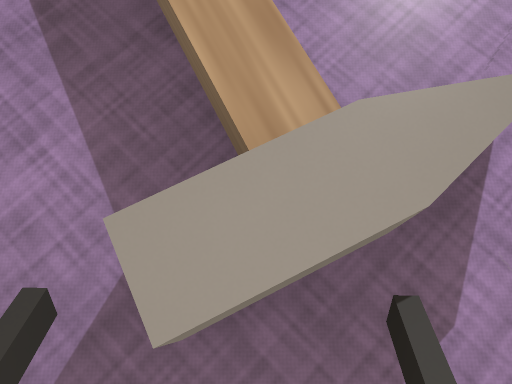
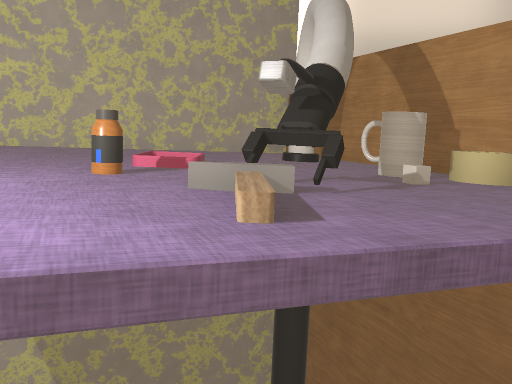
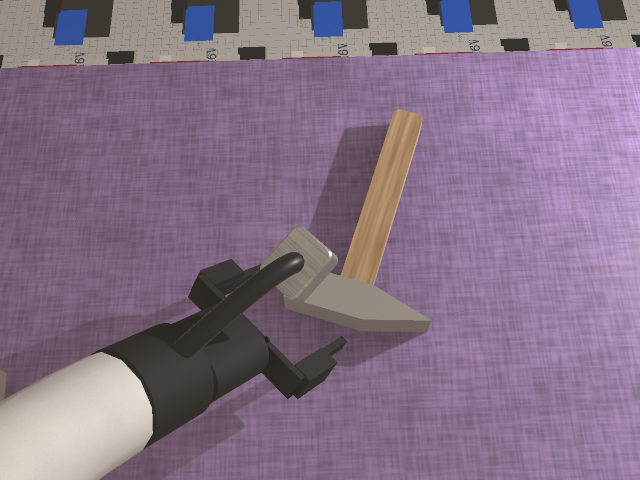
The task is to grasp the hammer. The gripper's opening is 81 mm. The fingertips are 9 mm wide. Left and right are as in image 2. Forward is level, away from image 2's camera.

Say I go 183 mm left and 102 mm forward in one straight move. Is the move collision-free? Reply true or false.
false
